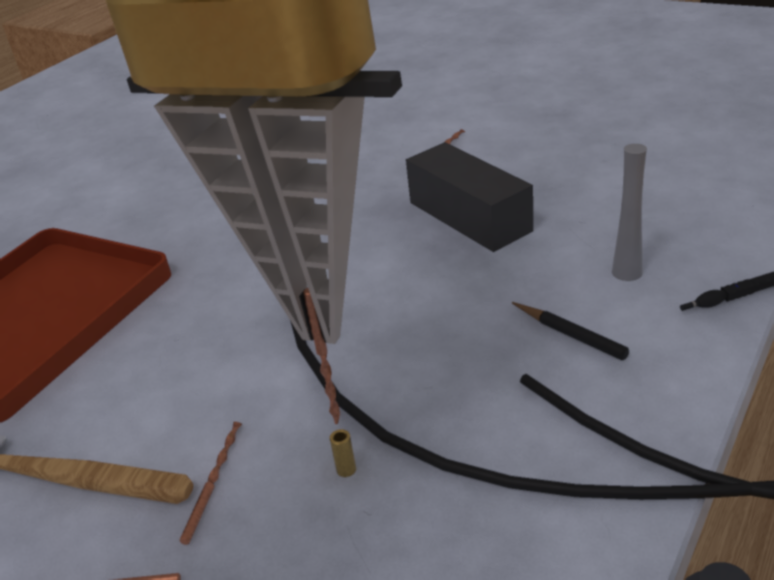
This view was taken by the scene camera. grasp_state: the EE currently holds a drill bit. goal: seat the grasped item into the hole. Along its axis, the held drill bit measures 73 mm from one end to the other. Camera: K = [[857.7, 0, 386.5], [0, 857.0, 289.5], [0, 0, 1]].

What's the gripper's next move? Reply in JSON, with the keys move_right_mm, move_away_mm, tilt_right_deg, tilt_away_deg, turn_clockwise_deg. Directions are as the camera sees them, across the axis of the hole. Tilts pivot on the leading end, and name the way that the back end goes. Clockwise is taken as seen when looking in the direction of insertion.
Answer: {"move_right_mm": 0.0, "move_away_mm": 0.0, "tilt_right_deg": 0, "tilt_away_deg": 0, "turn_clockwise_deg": 0}
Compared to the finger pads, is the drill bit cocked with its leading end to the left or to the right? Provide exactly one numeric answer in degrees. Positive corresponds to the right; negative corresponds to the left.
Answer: -2
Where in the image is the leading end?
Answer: (336, 420)
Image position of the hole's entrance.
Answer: (339, 436)
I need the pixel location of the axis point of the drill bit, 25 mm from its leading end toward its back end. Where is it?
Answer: (327, 379)
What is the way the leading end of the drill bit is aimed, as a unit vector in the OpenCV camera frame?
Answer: [0.12, 0.80, 0.58]
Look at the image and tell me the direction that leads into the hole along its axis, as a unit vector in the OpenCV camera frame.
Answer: [0.11, 0.80, 0.59]
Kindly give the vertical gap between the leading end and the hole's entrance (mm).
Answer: 10 mm
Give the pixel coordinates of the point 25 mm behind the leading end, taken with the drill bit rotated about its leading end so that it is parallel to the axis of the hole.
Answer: (328, 379)
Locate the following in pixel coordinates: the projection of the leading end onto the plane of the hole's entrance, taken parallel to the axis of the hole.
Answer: (339, 436)
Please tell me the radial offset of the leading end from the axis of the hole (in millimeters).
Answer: 0 mm
